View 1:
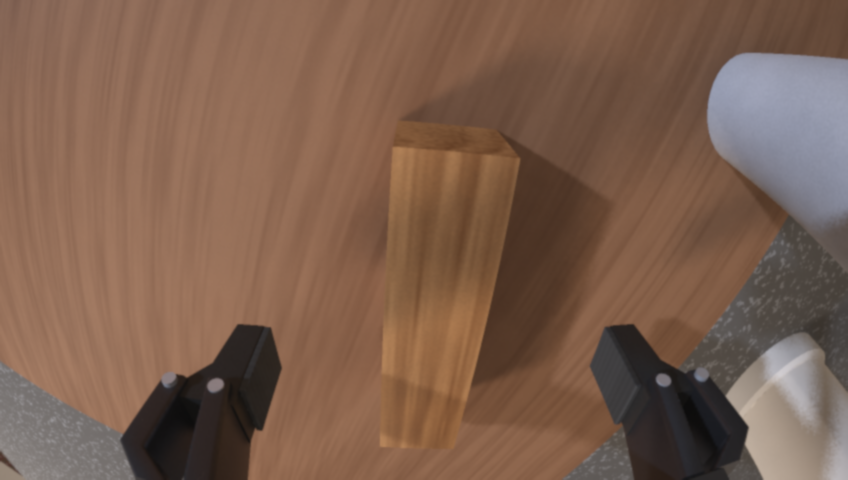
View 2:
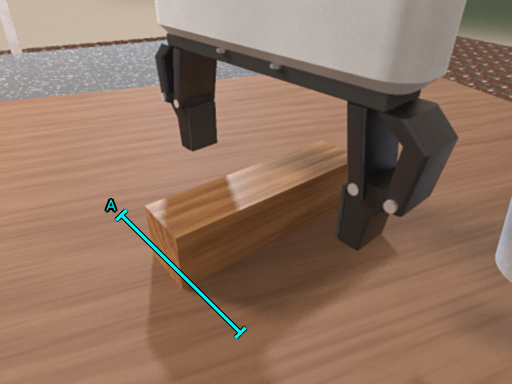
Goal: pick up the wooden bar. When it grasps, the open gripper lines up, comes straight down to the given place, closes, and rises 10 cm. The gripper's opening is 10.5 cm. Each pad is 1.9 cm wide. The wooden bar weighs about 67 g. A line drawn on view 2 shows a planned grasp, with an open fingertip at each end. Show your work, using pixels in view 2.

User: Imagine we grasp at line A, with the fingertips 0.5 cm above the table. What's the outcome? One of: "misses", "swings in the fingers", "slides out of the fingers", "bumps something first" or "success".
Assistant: Open fingertips: [121, 215] and [240, 332]
Way in: clear.
The fingers overlap it by 2.5 cm from their tips.
Width at the pads: 3.0 cm
Once gripped, the pads press on it head-on.
Weight: about 67 g
Center of mass: [263, 202], 5.8 cm horizontally from the middle of where it's gripped
The pads can hold that.
Answer: success
